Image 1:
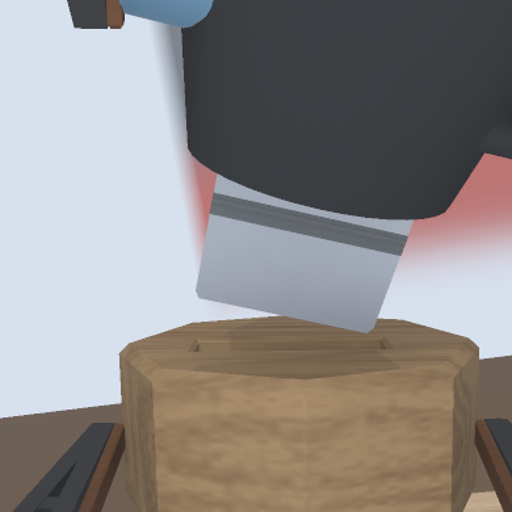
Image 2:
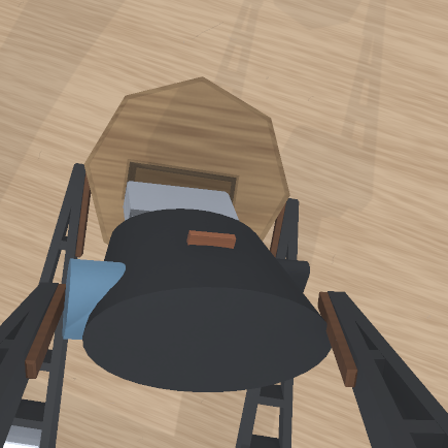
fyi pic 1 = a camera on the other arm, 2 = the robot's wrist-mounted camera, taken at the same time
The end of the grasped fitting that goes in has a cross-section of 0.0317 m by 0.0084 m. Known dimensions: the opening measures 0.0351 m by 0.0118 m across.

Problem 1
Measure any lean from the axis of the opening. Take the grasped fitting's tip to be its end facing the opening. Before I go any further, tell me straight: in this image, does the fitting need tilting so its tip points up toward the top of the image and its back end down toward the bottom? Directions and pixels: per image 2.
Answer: No
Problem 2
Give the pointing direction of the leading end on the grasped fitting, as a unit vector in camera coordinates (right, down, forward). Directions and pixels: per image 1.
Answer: [-0.22, 0.75, 0.62]
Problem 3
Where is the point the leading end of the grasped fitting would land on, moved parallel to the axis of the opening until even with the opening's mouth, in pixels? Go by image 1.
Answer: [285, 347]
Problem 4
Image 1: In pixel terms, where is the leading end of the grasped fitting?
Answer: [285, 302]
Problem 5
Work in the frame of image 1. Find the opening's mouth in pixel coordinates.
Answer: [290, 343]
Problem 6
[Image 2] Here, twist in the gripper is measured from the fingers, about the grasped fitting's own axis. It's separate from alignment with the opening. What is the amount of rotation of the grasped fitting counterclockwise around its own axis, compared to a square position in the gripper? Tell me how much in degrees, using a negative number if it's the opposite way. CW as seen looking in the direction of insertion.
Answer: -10
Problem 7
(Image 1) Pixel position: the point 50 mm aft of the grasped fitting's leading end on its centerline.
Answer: [360, 27]
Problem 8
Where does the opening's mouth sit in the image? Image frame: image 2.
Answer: [180, 187]
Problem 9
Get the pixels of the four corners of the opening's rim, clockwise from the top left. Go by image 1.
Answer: [198, 339], [381, 336], [389, 348], [192, 351]
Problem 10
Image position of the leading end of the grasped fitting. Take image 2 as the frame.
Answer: [175, 197]
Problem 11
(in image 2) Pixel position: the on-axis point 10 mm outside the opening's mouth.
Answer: [180, 186]
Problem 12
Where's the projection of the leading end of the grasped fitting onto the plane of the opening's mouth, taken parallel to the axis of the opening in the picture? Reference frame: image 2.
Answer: [176, 198]
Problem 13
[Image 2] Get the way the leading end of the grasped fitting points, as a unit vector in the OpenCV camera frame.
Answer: [-0.17, -0.52, 0.84]
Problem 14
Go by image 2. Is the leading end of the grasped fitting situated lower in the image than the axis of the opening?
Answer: yes
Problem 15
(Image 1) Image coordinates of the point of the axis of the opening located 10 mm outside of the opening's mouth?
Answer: [289, 289]
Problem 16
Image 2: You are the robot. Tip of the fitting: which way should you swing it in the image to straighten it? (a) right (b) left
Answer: a
